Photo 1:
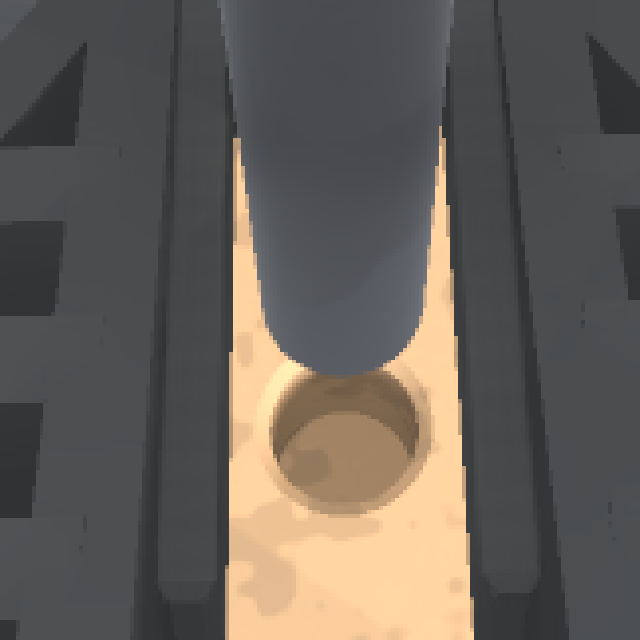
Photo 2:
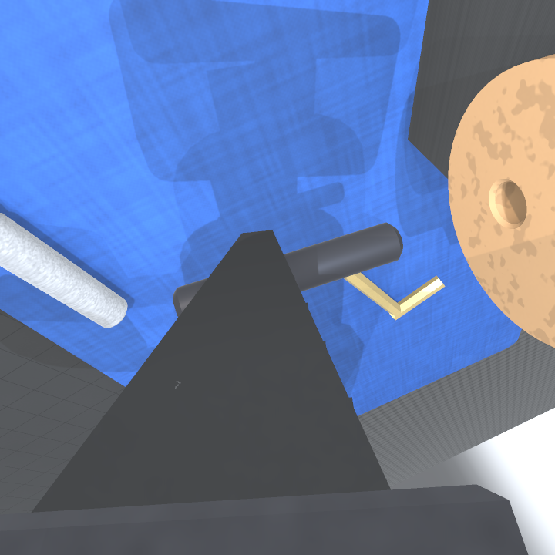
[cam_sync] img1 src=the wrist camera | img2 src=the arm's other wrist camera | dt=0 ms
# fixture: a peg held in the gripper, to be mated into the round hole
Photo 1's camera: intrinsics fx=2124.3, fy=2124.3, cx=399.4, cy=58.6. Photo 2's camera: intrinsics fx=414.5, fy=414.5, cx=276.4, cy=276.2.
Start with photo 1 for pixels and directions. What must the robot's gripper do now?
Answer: It's lined up and straight, so guide it straight in.
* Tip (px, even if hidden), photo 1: (342, 304)
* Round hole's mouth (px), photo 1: (343, 426)
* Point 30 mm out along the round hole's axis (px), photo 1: (339, 267)
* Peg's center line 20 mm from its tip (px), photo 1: (339, 149)
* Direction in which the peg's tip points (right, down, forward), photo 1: [-0.02, 0.40, 0.91]
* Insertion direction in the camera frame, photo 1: [-0.02, 0.40, 0.92]
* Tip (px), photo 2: (395, 240)
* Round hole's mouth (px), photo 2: (506, 204)
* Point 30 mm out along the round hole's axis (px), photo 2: (367, 249)
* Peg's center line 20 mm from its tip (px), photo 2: (297, 271)
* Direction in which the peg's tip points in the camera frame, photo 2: [0.95, -0.30, 0.12]
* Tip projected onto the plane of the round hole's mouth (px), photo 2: (506, 203)
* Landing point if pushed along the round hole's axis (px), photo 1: (345, 425)
